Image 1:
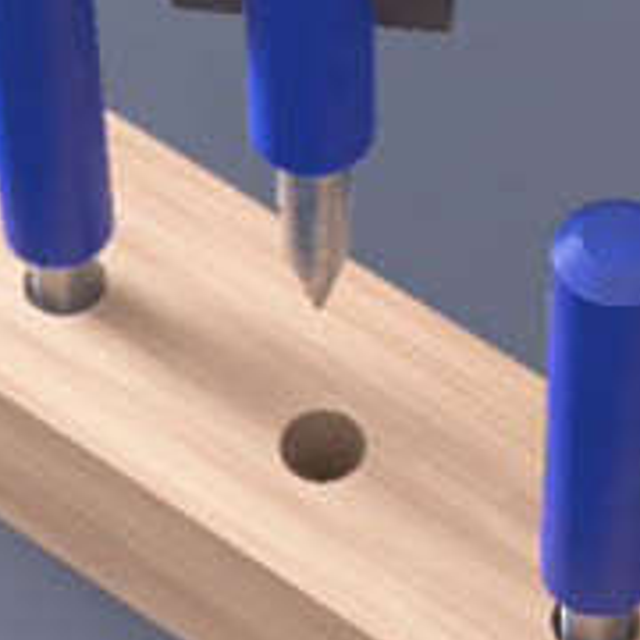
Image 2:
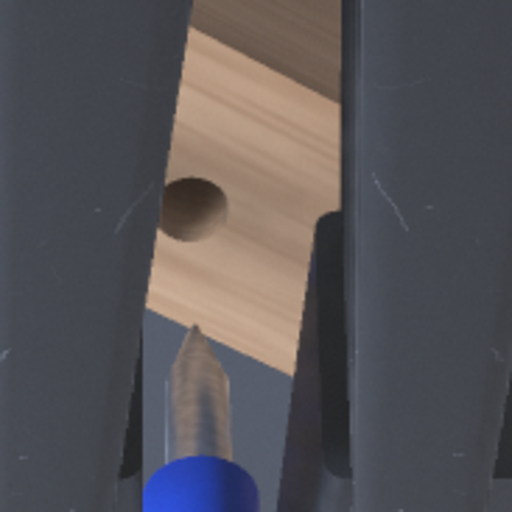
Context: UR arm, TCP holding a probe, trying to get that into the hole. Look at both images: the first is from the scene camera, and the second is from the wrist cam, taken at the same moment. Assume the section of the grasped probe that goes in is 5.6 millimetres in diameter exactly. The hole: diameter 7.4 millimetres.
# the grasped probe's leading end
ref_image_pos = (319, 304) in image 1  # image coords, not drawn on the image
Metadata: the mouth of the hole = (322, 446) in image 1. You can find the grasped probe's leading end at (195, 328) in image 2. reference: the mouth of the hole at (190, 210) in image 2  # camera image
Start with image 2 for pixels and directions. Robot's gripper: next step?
Move the probe 0.6 mm away from the viewer. Then guide it straight in.
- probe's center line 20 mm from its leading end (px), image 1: (314, 153)
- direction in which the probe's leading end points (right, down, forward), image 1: [-0.03, 0.67, 0.74]
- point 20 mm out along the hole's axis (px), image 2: (194, 337)
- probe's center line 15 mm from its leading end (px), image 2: (198, 435)
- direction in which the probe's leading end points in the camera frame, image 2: [0.00, -0.71, 0.71]
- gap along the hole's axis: 19.6 mm
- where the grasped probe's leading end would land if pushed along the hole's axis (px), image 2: (191, 204)
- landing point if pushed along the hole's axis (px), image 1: (323, 440)
